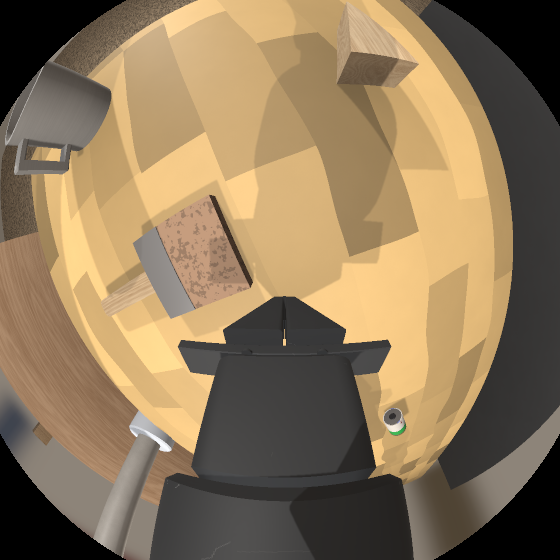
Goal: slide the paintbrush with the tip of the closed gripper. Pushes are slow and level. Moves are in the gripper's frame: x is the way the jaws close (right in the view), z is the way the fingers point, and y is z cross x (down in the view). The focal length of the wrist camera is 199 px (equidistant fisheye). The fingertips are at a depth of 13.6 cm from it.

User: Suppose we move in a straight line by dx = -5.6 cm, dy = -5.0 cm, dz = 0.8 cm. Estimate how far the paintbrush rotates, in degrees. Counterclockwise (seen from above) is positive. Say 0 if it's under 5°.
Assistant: 25

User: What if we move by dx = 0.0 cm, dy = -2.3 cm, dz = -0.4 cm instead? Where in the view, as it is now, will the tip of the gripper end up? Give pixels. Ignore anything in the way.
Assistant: [284, 278]

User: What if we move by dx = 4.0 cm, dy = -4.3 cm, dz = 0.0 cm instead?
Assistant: [349, 246]

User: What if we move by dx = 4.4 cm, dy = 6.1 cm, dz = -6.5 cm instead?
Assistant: [347, 426]

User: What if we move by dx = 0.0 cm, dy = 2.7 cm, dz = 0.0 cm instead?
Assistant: [284, 333]

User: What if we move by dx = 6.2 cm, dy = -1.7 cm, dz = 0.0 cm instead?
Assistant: [373, 283]
